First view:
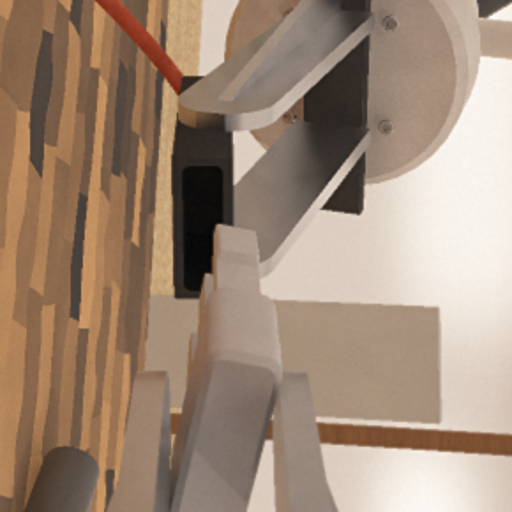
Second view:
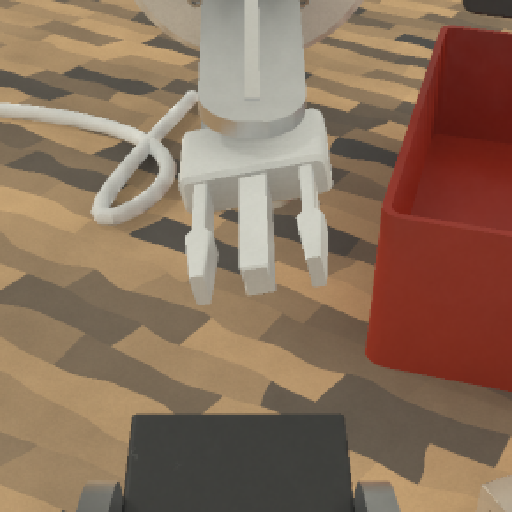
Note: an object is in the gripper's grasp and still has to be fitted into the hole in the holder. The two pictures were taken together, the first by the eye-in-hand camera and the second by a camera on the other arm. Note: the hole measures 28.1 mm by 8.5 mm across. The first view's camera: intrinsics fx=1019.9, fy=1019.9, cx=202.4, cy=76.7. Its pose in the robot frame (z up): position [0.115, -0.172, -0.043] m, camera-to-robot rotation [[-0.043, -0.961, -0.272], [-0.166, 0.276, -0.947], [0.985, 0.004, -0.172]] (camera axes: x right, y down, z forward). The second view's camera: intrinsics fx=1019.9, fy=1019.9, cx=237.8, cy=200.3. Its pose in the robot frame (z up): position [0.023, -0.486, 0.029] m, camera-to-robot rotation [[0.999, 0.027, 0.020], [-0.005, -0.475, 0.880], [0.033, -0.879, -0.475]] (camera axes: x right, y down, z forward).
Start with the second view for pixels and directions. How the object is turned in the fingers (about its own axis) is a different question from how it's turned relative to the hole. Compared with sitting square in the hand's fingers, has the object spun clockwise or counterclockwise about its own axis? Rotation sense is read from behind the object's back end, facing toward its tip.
clockwise

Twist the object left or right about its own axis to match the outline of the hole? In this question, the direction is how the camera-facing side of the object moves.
right

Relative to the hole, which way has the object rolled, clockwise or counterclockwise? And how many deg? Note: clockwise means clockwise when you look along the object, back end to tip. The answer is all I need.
clockwise, 12°

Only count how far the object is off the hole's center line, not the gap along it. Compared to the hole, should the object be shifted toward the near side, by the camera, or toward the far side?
Toward the far side, 3.7 mm.

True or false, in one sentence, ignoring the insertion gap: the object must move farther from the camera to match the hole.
True, it must move farther from the camera.

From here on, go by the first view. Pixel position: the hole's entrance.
(203,229)

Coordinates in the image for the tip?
(221,289)

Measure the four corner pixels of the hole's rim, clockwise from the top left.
(181,166), (223,165), (224,291), (183,291)

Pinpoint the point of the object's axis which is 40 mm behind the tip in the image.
(222,426)

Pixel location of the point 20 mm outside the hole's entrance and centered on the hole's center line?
(201,274)

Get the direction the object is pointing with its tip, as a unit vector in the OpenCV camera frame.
[0.01, -0.27, 0.96]

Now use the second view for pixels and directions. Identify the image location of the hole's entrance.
(238,440)

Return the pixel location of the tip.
(257,281)

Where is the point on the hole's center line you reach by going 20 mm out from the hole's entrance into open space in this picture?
(238,347)

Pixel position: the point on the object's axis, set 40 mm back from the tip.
(255,154)

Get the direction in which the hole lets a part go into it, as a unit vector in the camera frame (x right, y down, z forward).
[0.00, 0.60, -0.80]

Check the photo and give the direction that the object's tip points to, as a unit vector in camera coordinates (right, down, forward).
[0.00, 0.60, -0.80]

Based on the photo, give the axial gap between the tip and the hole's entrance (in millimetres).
32.8 mm

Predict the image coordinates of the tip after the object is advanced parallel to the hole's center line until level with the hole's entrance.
(261,423)

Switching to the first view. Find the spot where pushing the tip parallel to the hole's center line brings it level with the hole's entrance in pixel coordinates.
(221,213)
